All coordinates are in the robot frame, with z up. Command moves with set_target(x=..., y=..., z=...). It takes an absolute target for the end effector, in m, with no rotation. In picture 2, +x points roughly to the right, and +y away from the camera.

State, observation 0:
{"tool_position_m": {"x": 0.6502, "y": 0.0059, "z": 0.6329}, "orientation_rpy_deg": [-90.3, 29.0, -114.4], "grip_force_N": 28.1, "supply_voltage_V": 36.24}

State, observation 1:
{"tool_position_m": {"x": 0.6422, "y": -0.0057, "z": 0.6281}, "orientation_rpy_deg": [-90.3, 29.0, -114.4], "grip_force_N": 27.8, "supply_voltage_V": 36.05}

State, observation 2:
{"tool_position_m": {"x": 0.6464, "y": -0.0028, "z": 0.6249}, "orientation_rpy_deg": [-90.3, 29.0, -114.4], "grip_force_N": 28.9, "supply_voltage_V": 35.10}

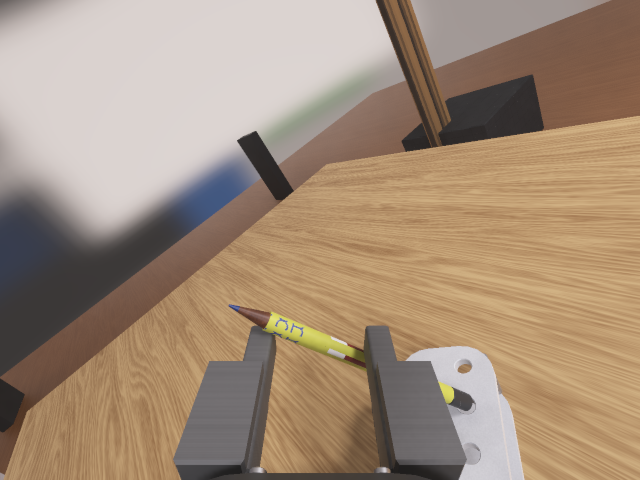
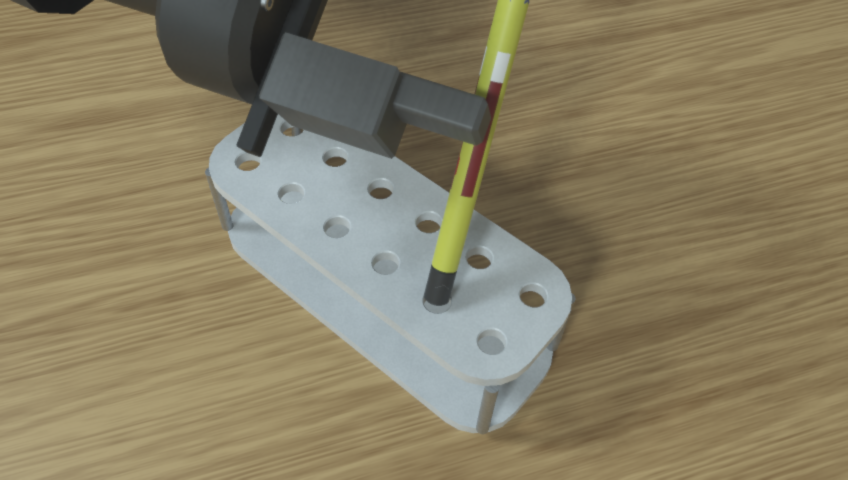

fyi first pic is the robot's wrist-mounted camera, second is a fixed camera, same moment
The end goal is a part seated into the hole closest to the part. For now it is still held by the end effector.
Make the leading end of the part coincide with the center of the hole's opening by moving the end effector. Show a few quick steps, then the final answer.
Now at {"x": 0.6464, "y": -0.0028, "z": 0.6249}
Move by {"x": 0.0007, "y": 0.0011, "z": -0.0020}
x: 0.6464 + 0.0007 = 0.6471
y: -0.0028 + 0.0011 = -0.0017
z: 0.6249 - 0.0020 = 0.6229
=> set_target(x=0.6471, y=-0.0017, z=0.6229)
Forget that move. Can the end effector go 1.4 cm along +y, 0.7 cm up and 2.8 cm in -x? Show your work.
Now at {"x": 0.6464, "y": -0.0028, "z": 0.6249}
Move by {"x": -0.0280, "y": 0.0140, "z": 0.0070}
x: 0.6464 - 0.0280 = 0.6184
y: -0.0028 + 0.0140 = 0.0112
z: 0.6249 + 0.0070 = 0.6319
=> set_target(x=0.6184, y=0.0112, z=0.6319)
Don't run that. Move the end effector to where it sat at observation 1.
set_target(x=0.6422, y=-0.0057, z=0.6281)
